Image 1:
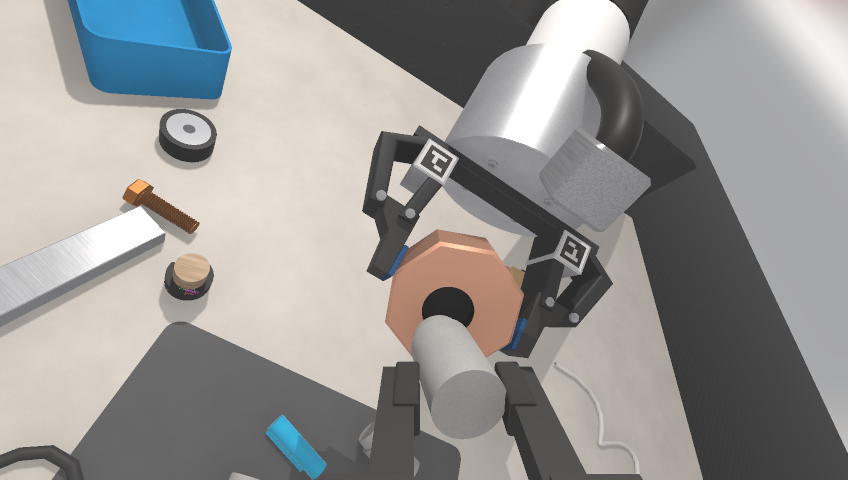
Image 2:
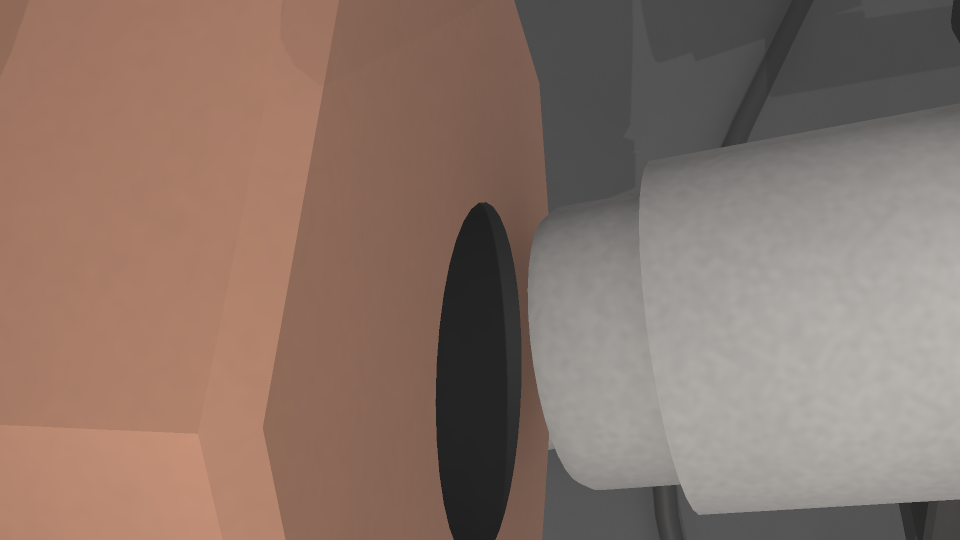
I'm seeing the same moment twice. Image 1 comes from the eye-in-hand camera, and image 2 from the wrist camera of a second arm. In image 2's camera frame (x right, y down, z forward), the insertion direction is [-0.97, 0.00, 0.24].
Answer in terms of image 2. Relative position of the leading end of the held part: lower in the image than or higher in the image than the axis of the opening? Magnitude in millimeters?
2 mm higher
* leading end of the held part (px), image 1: [436, 336]

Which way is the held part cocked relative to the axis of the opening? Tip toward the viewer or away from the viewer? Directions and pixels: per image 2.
away

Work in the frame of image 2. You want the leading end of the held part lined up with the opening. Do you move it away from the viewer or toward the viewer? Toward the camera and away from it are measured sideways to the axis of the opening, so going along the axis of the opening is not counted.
toward
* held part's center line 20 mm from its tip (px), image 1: [448, 361]
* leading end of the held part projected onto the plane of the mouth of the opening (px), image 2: [520, 346]
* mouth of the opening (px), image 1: [448, 311]

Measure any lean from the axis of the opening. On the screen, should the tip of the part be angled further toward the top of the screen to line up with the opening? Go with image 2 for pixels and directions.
Yes

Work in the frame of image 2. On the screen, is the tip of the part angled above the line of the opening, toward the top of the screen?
No
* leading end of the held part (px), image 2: [571, 347]
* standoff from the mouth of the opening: 4 mm
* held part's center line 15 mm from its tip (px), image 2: [772, 322]
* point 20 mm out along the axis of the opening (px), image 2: [802, 387]
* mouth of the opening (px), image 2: [486, 379]
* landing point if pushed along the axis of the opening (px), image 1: [436, 332]
